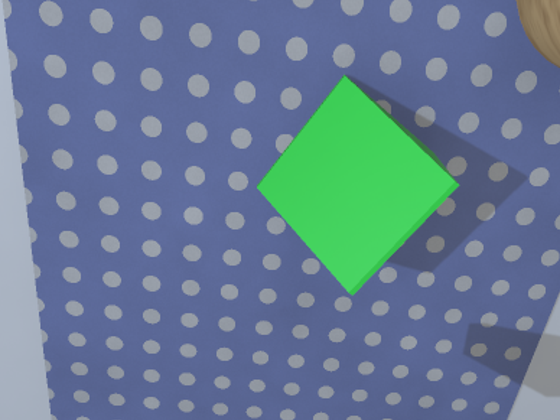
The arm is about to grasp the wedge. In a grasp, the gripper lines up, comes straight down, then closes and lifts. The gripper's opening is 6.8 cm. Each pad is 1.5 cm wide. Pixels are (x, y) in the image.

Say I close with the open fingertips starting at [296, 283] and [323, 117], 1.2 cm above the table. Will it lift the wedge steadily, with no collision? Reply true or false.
false
